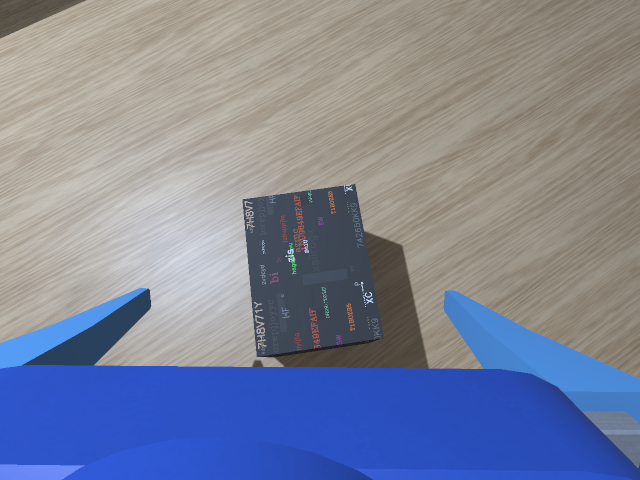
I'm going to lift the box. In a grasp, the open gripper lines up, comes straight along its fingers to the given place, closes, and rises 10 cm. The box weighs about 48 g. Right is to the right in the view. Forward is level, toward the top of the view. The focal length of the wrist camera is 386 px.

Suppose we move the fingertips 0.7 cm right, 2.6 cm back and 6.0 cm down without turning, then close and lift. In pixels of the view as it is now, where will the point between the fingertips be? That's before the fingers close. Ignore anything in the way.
(318, 369)

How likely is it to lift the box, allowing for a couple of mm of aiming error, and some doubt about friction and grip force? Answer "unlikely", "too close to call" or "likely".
unlikely

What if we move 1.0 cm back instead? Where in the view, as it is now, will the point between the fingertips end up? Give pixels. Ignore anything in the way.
(296, 326)

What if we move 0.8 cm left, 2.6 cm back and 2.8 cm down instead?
(280, 369)
